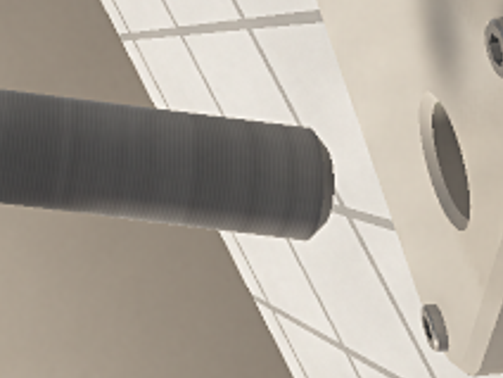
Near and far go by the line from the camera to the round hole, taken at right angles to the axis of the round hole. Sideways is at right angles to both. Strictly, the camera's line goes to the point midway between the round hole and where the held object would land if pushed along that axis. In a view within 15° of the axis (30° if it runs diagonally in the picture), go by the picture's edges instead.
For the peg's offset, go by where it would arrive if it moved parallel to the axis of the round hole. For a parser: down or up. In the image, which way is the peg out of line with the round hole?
down
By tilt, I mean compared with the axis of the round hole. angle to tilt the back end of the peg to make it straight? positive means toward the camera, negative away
-10°
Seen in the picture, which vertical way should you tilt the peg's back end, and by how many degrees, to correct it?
Down, 13°
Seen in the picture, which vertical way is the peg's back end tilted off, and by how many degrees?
Up, 13°
